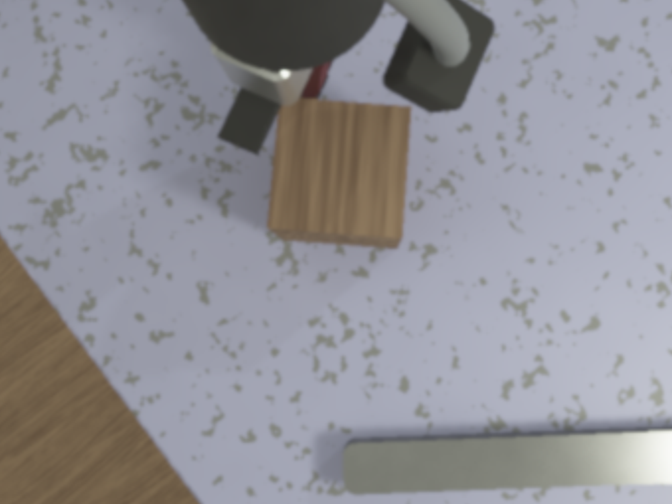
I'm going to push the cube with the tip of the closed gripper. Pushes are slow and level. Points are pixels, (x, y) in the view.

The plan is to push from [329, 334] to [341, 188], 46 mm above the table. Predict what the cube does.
It slides along with almost no turn.

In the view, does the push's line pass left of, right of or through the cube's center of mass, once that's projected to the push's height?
Through it
